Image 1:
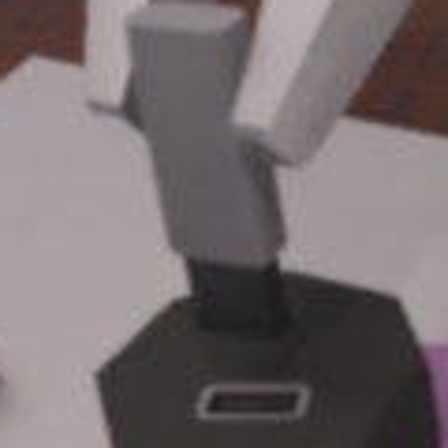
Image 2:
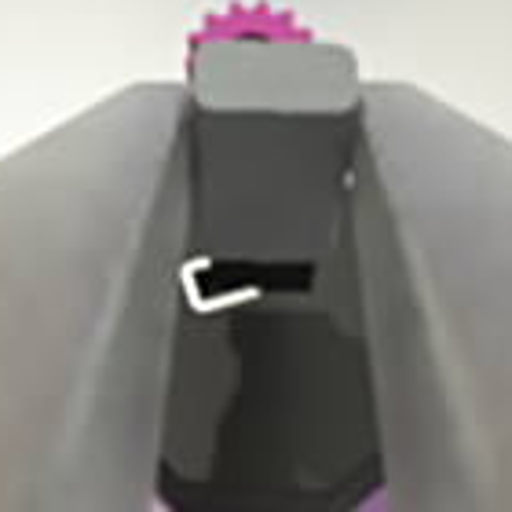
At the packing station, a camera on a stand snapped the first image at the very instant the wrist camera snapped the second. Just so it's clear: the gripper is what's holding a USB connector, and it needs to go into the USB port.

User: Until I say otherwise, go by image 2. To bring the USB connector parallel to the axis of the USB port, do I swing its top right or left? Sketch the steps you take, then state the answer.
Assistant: Lower end at (260, 274)
30 mm back along its center line: (269, 152)
If it were straight, that would be at (258, 131)
The difference has a component of 10.7 px right
At about 10.27 px/mm, that's 10.7 / 10.27 = 1.0 mm
Its top leans asin(1.0 / 30) = 2° that way, so its lower end points left
=> left
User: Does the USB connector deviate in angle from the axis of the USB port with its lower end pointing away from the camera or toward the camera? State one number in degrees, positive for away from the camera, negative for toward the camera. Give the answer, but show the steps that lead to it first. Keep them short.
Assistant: If it were straight, the USB connector would be seen about 28° from end-on
It's seen about 23° from end-on
Its top leans 28 - 23 = 5° toward the camera, so its lower end points away from the camera
=> 5
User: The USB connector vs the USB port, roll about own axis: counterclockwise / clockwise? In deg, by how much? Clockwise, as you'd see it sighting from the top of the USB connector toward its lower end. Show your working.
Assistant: Across its lower end, its midline runs from (209, 273) to (311, 275)
Matched to the USB port, that would run from (211, 288) to (308, 260)
So it's rolled about 18° clockwise
=> clockwise, 18°
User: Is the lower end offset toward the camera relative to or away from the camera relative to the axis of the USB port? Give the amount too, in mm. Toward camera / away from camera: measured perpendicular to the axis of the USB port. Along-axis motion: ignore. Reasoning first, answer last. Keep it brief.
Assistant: Image 2: lower end at (260, 274), USB port at (242, 273)
Image 1: lower end at (244, 328), USB port at (253, 402)
Let g be the gap along the axis, d the offset away from image 2's camera, and s the offset to the right in image 2
s ≈ 2.1 mm
In image 2 it looks -0.2 mm out along the axis: 0.47 g + 0.88 d - 0.01 s = -0.2
In image 1 it looks 9.7 mm out along the axis: 0.8 g - 0.49 d + 0.35 s = 9.7
Solving: g = 8.4 mm, d = -4.7 mm
=> toward, 4.7 mm
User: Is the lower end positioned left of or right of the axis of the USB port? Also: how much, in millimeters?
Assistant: right, 2.1 mm
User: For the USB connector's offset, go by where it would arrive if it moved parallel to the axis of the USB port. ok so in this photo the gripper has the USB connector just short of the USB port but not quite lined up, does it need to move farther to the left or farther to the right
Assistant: farther to the left
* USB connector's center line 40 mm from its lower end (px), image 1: (189, 48)
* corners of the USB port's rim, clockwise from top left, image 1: (210, 390), (303, 389), (296, 414), (202, 415)
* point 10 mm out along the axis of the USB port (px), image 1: (239, 341)
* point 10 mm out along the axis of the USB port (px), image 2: (241, 234)
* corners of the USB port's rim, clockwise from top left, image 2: (188, 270), (284, 242), (297, 276), (200, 304)
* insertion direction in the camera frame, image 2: [0.00, 0.60, 0.80]
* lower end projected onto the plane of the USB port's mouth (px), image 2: (260, 306)
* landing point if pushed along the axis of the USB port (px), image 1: (255, 378)
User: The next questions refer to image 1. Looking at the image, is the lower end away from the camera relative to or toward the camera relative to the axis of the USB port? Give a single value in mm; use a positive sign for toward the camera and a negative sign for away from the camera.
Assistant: -5.0
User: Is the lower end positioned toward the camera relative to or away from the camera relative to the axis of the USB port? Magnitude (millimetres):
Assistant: away, 5.0 mm
